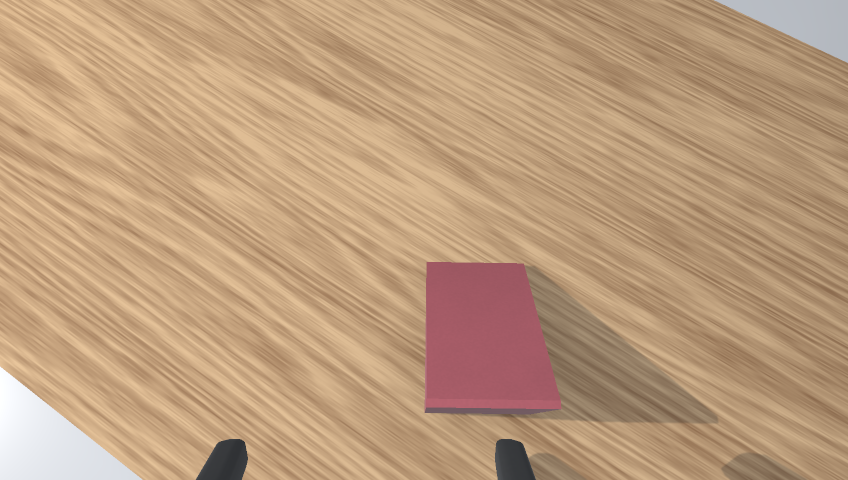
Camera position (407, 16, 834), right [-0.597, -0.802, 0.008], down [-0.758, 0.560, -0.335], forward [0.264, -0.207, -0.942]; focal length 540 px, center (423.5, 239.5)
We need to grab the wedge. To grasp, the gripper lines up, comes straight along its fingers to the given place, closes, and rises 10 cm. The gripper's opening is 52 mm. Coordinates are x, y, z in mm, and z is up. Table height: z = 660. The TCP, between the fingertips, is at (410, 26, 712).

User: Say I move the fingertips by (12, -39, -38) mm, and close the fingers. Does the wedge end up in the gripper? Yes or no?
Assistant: Yes
